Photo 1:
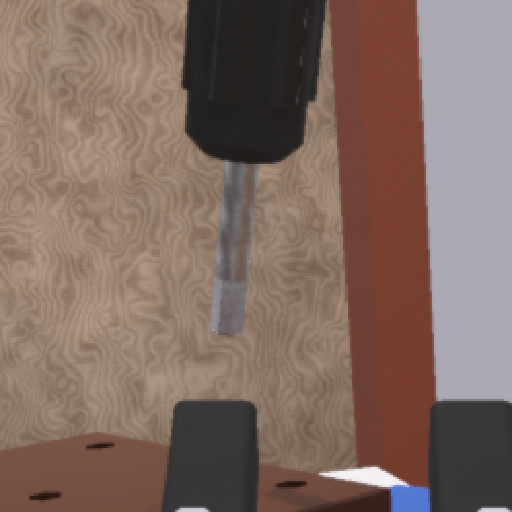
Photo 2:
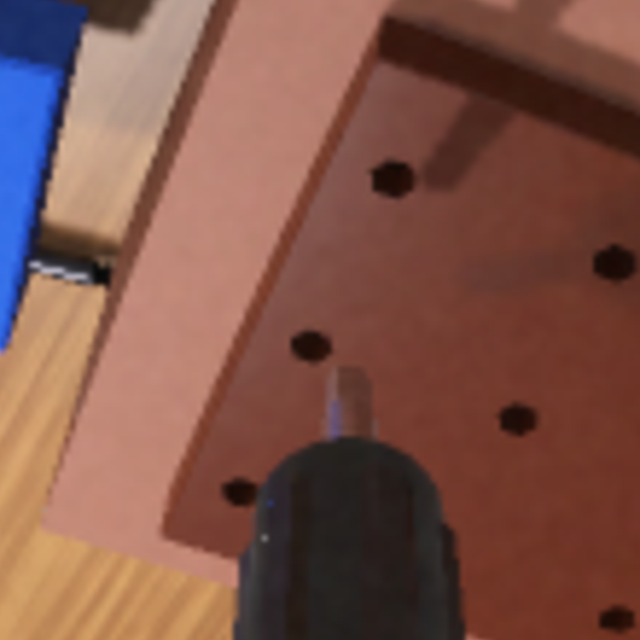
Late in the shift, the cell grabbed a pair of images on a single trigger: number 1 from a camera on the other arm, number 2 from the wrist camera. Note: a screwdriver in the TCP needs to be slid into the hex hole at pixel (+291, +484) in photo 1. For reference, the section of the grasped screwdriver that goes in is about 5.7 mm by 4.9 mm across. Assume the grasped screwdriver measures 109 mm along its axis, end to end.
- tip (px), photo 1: [225, 331]
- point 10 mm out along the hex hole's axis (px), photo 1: [287, 427]
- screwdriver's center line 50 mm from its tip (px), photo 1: [253, 38]
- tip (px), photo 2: [349, 383]
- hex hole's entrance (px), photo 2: [393, 179]
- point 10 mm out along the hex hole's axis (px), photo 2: [388, 222]
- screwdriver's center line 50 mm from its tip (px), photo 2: [349, 600]
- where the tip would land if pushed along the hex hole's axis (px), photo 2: [365, 260]
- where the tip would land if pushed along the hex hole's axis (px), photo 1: [237, 476]
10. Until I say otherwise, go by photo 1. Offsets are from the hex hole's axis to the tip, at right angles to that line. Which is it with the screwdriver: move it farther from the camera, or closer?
Move it closer to the camera, 10 mm.
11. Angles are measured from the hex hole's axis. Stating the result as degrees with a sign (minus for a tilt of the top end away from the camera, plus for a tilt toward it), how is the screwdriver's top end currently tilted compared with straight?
+11°
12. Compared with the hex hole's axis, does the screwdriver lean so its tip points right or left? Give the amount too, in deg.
left, 10°
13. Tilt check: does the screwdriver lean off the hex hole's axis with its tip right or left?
left
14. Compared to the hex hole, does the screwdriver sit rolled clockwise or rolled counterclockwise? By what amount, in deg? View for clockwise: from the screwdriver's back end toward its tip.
Hard to tell from this view: probably between 0° and 29° counterclockwise. I'd look again from closer, or from another side.
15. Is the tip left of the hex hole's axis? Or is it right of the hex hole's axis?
left
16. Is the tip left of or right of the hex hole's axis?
left
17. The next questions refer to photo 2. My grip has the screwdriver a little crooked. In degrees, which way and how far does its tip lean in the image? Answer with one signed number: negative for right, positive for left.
3°
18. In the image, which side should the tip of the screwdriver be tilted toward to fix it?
Right
